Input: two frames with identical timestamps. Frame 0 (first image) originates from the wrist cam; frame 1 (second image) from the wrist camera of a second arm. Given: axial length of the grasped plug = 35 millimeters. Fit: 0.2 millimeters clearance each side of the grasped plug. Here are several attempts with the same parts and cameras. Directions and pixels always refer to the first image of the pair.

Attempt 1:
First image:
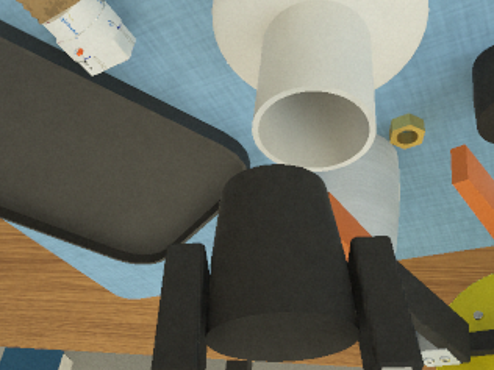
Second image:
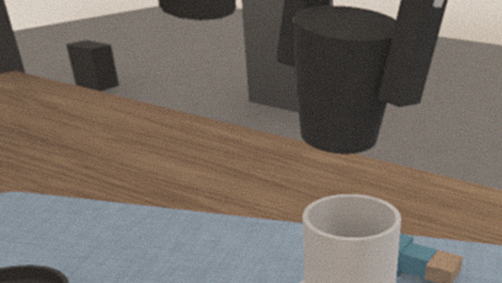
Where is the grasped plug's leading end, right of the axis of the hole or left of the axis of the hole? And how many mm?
left, 9 mm

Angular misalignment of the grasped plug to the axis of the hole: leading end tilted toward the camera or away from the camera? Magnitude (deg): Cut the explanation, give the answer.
toward, 3.0°
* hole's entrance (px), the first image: [312, 132]

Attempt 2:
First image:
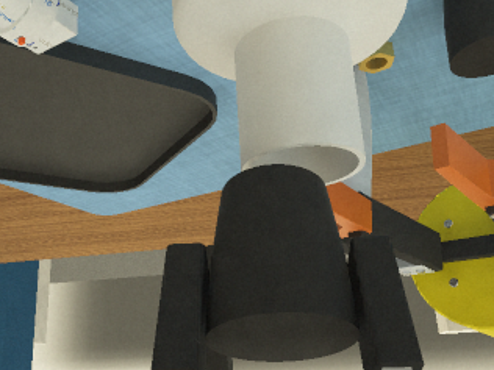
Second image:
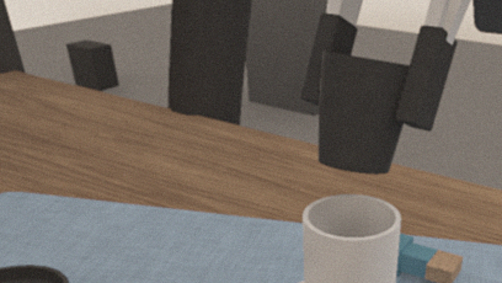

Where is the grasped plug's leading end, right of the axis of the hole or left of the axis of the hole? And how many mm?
left, 8 mm

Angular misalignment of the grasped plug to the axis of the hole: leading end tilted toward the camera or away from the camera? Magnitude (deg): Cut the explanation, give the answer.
away, 14.7°
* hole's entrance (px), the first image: [302, 168]

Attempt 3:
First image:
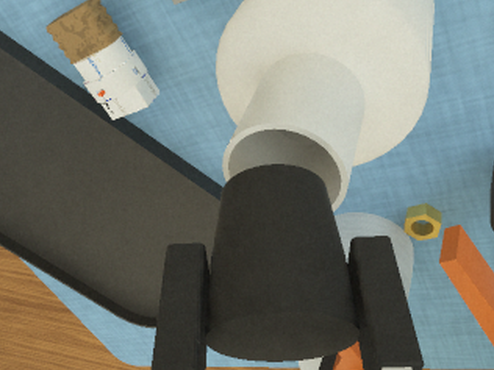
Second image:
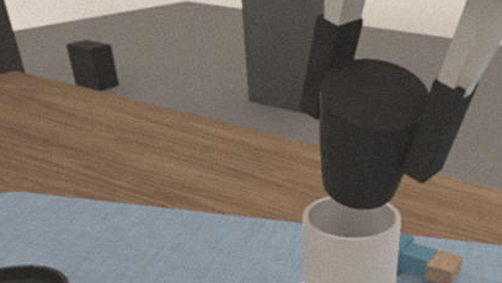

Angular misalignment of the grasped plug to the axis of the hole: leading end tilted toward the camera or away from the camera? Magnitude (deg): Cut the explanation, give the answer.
toward, 10.2°
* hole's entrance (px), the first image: [283, 177]

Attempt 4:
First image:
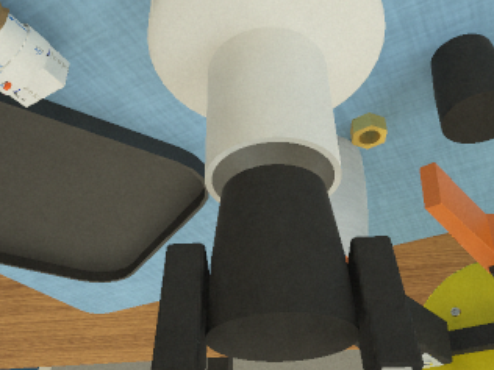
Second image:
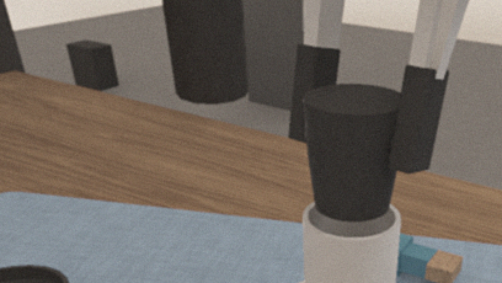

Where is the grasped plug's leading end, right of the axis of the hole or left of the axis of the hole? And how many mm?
0 mm

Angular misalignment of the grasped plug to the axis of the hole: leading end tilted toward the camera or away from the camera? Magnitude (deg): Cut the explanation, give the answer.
0.0°
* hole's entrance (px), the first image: [272, 180]

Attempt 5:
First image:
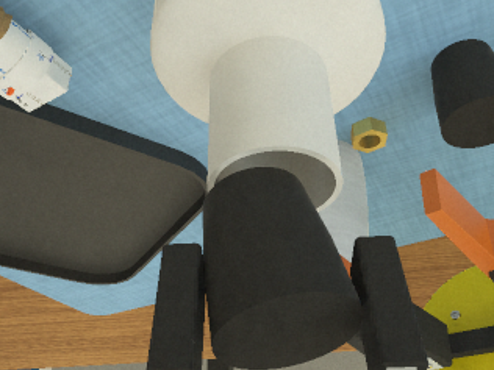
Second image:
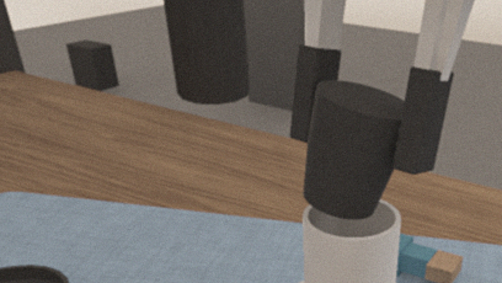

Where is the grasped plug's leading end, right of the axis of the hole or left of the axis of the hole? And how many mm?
left, 5 mm

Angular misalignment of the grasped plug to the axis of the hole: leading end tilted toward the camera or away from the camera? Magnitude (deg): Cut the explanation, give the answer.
away, 7.7°
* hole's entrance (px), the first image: [274, 188]

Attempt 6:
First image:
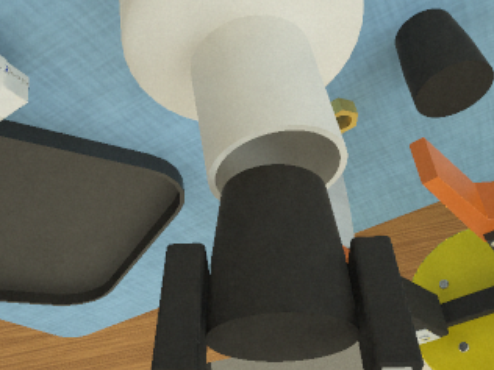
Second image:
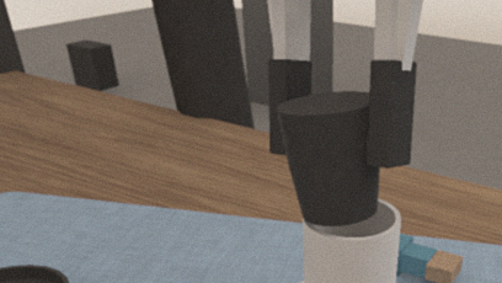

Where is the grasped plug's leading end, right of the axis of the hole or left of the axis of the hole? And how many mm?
left, 2 mm
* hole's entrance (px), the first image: [278, 172]
